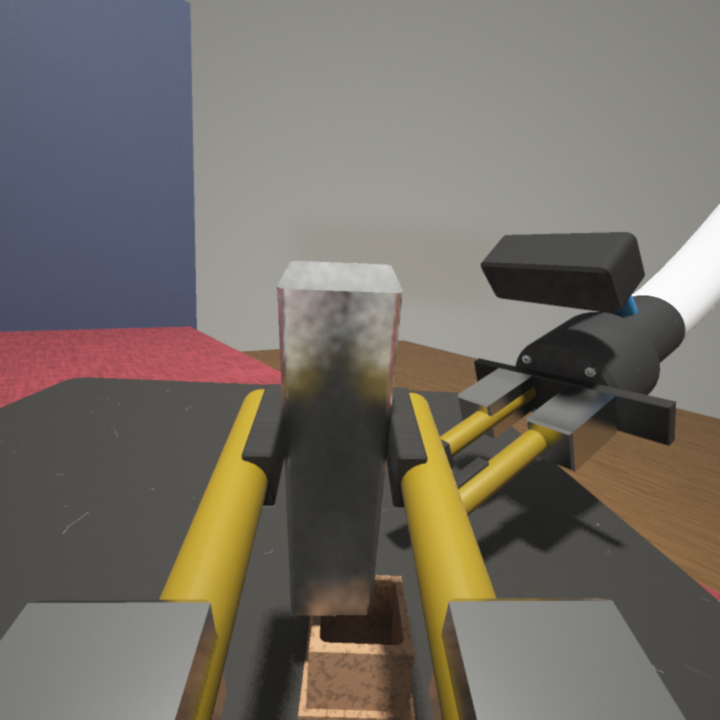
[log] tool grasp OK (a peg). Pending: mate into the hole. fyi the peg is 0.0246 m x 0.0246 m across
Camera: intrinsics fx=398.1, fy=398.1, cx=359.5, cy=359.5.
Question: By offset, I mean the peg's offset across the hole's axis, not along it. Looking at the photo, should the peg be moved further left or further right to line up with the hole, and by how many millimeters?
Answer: Further right, 10 mm
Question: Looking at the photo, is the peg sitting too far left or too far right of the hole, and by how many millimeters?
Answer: Too far left, 10 mm
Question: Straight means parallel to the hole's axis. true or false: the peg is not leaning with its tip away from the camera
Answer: false
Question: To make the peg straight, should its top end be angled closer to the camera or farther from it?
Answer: It should be angled farther from the camera.
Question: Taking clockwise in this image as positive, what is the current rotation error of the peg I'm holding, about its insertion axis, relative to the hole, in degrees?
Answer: -1.7°
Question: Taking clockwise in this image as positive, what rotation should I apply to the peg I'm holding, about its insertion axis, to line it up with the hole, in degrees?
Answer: +1.7°
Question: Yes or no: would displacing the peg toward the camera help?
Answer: Yes
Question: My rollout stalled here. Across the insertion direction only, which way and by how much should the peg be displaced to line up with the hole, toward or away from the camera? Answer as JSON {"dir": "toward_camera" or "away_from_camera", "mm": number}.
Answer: {"dir": "toward_camera", "mm": 3}
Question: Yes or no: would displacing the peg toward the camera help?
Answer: Yes
